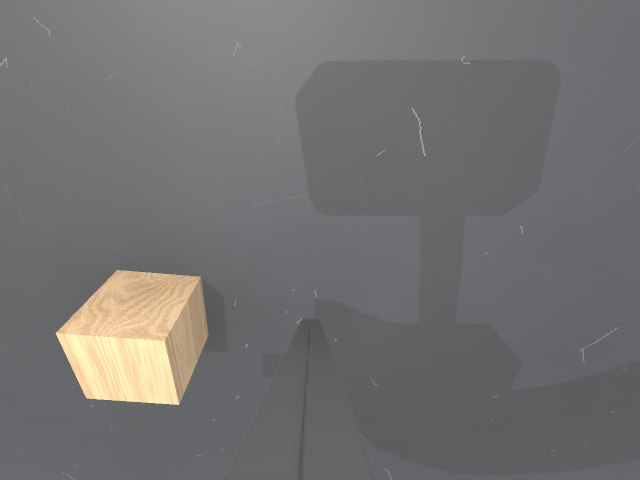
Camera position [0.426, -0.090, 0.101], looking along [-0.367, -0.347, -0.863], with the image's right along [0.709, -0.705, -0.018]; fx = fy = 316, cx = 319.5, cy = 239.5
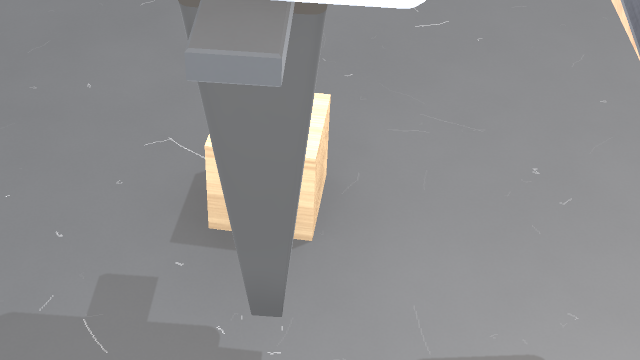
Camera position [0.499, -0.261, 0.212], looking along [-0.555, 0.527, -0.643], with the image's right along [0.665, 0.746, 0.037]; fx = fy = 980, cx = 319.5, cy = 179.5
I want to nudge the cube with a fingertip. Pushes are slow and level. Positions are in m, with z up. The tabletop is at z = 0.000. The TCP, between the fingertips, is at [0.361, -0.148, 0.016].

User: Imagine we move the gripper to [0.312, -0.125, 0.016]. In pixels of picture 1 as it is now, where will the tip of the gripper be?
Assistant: [185, 356]

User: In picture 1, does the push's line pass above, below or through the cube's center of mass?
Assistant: Below it

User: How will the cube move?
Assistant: It slides, and turns clockwise by about 20° (seen from above).
